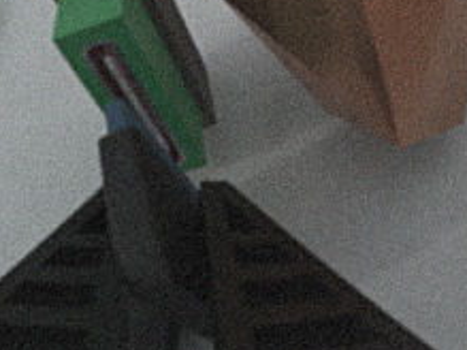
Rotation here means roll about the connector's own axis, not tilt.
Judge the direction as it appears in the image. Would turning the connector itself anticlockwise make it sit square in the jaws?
no
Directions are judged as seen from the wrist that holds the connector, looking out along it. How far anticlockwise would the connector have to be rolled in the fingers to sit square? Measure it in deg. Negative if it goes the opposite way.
-24.2
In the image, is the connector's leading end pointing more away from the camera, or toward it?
away
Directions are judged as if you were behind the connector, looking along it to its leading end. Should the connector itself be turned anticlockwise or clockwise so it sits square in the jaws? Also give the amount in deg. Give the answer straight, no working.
clockwise, 24.2°
